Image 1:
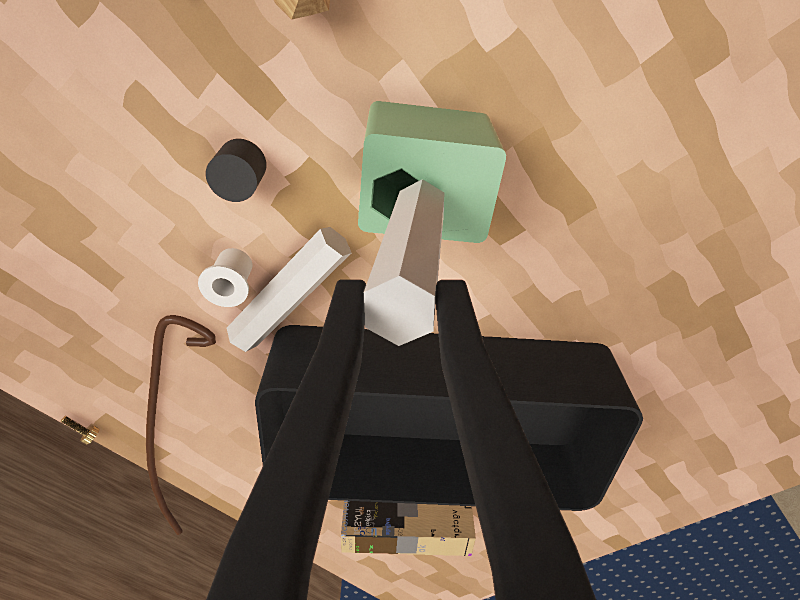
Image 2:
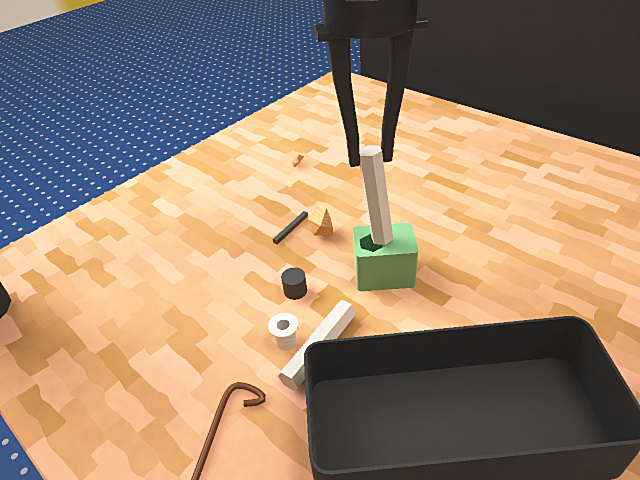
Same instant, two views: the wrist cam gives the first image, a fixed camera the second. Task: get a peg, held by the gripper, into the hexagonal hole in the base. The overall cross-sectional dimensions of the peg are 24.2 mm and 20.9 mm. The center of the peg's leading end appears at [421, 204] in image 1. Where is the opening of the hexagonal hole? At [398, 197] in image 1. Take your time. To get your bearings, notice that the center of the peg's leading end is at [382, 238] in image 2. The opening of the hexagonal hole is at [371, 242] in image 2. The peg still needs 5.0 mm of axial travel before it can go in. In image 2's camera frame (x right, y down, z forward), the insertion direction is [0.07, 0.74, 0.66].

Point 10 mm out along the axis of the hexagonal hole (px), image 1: [398, 206]
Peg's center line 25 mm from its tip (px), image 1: [417, 222]
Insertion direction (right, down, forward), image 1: [0.00, -0.58, 0.81]
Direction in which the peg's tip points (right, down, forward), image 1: [0.10, -0.47, 0.88]
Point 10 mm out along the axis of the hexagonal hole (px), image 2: [371, 235]
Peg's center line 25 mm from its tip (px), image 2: [379, 219]
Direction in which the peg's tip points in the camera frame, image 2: [0.19, 0.80, 0.57]
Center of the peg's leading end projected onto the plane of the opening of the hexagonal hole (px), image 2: [382, 241]
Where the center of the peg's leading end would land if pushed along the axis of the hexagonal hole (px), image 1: [421, 199]
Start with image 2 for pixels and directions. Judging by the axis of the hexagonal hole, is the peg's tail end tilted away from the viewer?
Yes
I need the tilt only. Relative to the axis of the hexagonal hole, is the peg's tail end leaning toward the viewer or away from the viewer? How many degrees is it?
Away, 6 degrees
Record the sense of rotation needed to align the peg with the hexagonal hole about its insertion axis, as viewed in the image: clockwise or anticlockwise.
clockwise
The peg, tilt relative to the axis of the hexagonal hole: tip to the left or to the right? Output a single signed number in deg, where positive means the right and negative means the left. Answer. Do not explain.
7
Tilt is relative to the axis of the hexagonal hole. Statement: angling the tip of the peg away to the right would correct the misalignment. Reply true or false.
false
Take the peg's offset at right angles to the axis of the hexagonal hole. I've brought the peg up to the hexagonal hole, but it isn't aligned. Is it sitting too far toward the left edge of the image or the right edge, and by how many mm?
The right edge, 11.1 mm
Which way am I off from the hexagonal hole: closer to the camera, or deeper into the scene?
Deeper into the scene.
